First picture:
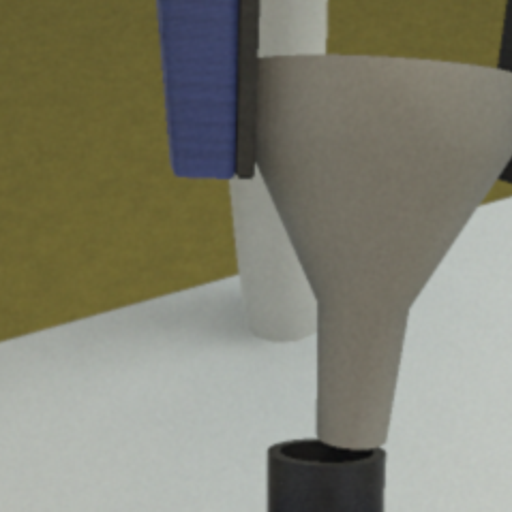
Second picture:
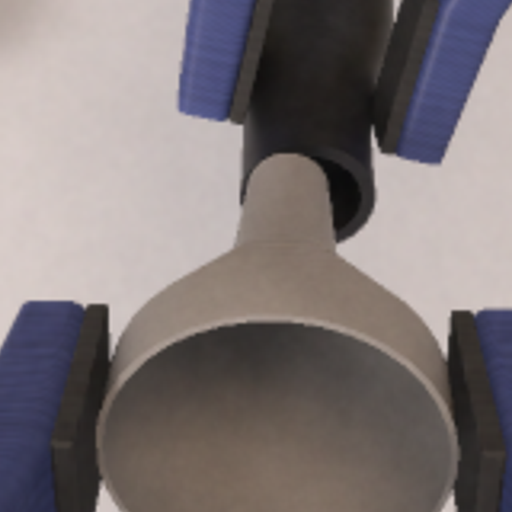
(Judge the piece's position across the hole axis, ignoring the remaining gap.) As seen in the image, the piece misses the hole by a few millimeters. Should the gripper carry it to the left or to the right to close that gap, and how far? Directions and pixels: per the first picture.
To the left, 4.1 mm
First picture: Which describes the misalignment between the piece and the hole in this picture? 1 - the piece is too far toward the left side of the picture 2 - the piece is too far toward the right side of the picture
2
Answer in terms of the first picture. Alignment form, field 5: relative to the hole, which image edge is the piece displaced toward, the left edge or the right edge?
Right edge
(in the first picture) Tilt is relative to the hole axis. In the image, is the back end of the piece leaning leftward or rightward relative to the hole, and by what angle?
Rightward, 2.9°
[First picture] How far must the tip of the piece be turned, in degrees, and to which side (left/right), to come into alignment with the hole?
2.9 degrees, right
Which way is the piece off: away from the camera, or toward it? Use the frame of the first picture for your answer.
toward
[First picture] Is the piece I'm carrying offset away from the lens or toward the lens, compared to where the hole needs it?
It's offset toward the lens.
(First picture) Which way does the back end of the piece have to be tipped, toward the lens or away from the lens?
Away from the lens
